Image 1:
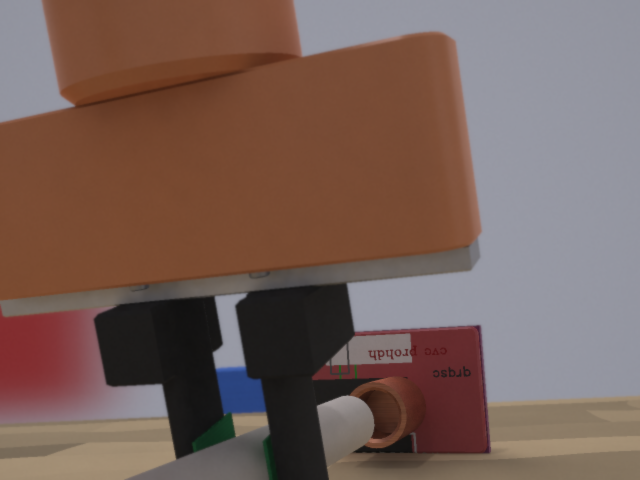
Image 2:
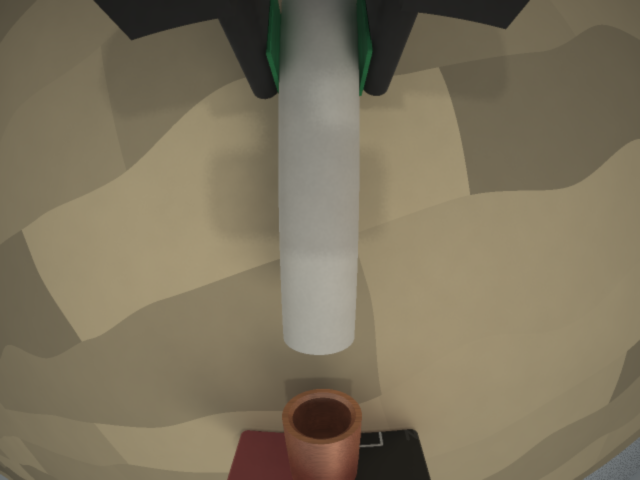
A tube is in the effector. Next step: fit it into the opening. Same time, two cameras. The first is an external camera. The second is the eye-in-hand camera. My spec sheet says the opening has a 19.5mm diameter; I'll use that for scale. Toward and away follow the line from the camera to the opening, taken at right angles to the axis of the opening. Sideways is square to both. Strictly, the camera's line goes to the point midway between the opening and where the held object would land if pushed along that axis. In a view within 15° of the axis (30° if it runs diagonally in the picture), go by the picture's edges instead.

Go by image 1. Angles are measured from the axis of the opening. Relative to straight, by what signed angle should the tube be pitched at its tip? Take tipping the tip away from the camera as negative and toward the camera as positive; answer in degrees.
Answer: -2°

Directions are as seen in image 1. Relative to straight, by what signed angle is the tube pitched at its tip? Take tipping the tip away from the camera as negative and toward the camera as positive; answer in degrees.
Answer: +2°

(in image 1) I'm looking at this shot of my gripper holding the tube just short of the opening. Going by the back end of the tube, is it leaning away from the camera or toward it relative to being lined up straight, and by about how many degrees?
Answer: Away from the camera, 2°

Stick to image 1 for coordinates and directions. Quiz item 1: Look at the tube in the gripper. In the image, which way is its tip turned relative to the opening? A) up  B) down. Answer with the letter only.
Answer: A

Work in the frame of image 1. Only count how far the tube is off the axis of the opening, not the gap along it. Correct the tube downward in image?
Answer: Yes

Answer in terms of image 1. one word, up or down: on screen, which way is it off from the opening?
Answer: up
